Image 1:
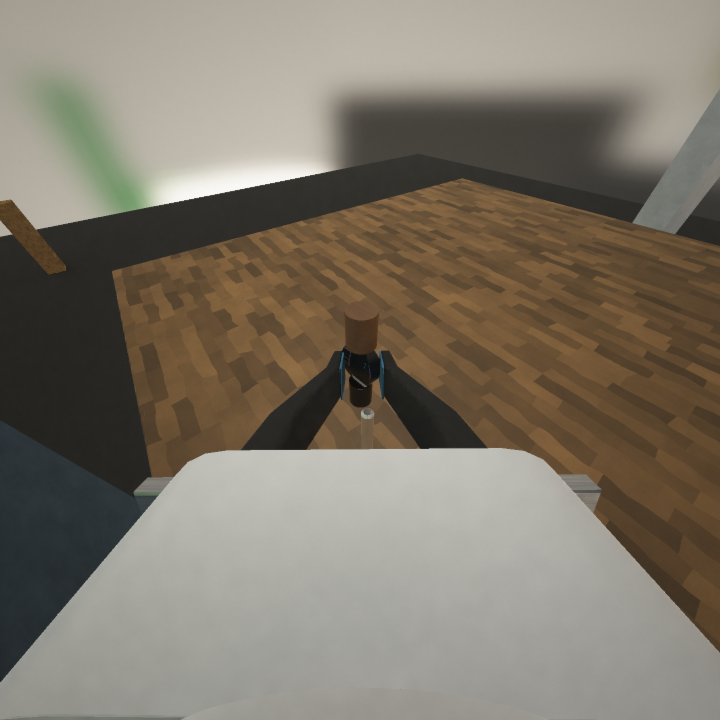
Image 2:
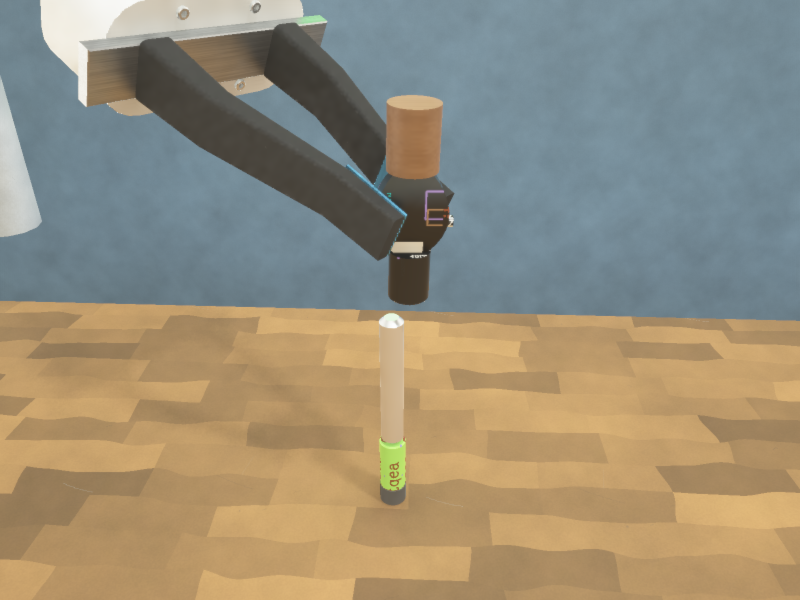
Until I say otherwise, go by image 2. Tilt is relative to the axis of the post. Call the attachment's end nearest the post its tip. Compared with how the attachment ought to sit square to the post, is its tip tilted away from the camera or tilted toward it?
Away from the camera
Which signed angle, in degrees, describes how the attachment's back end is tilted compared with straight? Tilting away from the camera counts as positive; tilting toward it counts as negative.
-3°
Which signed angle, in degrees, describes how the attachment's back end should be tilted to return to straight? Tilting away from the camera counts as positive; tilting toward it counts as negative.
+3°
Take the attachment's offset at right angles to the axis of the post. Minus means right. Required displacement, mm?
6 mm
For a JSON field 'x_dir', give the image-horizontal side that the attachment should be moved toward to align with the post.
left
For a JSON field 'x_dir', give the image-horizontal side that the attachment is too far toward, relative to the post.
right
